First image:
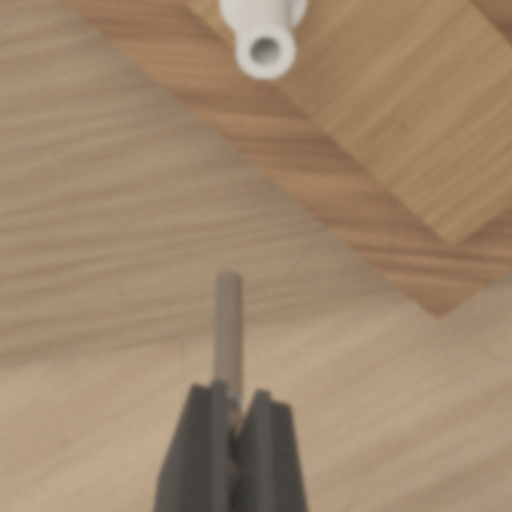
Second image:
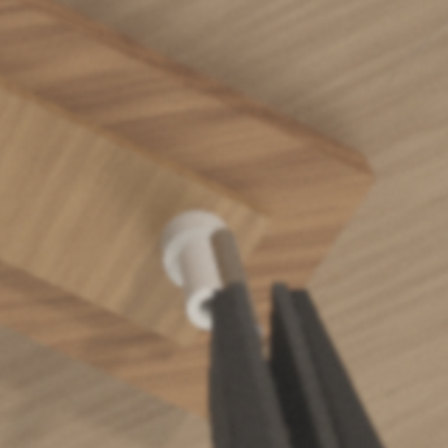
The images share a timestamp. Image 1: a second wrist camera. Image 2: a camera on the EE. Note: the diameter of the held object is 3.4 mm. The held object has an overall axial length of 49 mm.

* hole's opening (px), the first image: (265, 51)
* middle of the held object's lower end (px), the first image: (229, 279)
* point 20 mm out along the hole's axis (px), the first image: (269, 143)
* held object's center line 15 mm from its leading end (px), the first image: (228, 361)
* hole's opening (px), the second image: (211, 308)
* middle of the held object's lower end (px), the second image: (221, 237)
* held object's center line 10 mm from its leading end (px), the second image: (233, 279)
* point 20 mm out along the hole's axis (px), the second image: (231, 393)
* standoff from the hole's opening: 16.5 mm
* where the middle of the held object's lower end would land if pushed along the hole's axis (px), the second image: (205, 176)
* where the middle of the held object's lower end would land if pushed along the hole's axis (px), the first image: (228, 201)

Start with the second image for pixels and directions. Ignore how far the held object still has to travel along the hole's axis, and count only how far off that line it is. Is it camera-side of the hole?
Yes.

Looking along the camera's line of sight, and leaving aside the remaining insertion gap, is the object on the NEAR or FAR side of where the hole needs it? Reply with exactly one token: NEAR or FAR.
NEAR
